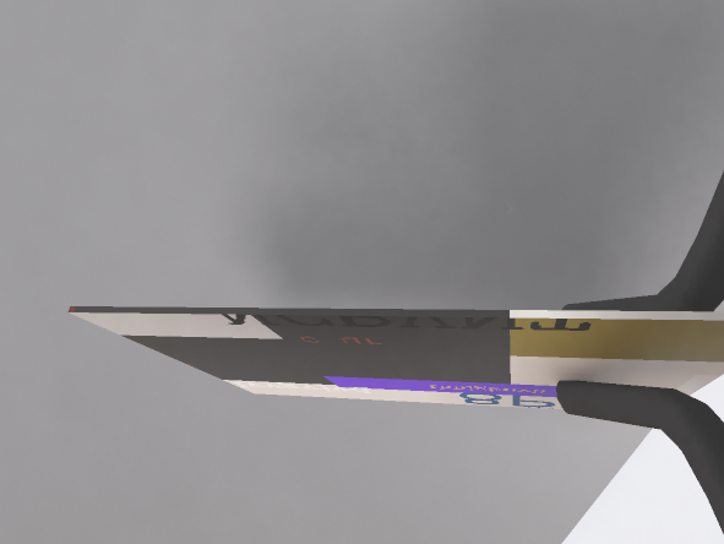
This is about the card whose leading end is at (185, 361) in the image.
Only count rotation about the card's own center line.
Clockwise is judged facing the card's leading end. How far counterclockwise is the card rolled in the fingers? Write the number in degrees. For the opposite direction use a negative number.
15

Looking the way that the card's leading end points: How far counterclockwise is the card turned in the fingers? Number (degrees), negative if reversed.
-15
